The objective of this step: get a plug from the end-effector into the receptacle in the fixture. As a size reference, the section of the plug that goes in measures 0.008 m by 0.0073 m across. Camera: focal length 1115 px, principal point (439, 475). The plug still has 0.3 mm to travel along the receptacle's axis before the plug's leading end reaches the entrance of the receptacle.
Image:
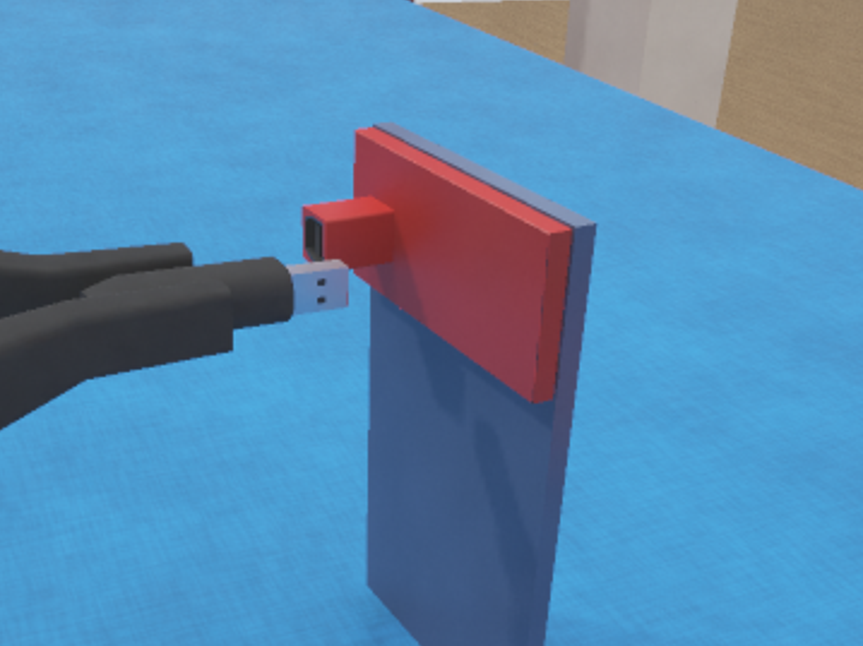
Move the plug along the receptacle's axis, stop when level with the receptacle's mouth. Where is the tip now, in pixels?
(342, 280)

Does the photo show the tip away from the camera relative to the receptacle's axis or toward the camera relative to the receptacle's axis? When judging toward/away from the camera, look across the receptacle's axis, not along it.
Toward

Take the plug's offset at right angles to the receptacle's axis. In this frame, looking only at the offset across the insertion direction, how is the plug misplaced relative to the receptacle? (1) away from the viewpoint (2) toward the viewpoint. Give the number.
2

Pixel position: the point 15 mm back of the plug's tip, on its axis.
(266, 290)

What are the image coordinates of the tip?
(340, 280)

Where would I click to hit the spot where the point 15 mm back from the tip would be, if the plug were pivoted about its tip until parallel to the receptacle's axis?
(267, 293)

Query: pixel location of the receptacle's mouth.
(313, 239)

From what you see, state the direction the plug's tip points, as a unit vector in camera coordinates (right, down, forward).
[0.87, -0.21, 0.45]
